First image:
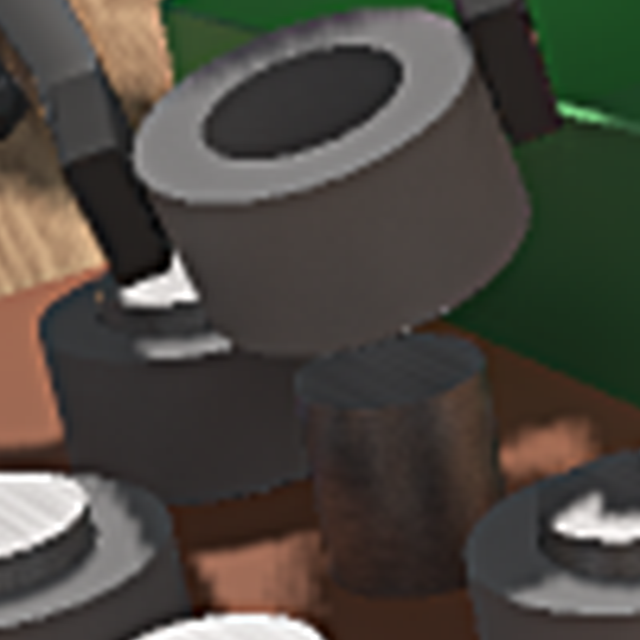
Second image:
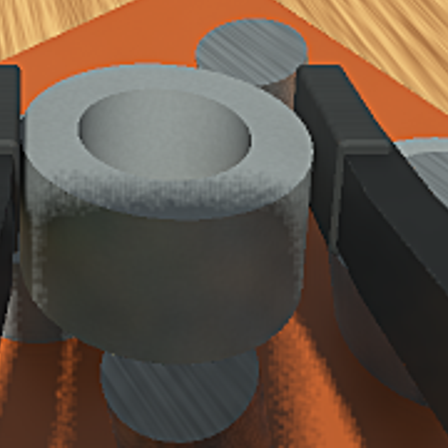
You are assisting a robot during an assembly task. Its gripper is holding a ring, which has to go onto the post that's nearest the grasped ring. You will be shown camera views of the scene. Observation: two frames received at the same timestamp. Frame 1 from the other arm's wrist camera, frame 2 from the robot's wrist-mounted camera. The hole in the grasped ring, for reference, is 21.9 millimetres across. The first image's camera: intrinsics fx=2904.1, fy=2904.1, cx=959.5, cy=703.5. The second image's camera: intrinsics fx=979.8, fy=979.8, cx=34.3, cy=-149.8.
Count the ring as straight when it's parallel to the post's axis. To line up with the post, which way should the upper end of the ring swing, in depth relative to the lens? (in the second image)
Toward the lens
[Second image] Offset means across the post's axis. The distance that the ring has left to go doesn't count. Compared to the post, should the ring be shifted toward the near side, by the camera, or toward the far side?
Toward the near side, 4.1 mm.
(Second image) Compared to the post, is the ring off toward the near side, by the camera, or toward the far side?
Toward the far side, 4.1 mm.
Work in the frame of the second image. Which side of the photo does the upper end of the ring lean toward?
The right.
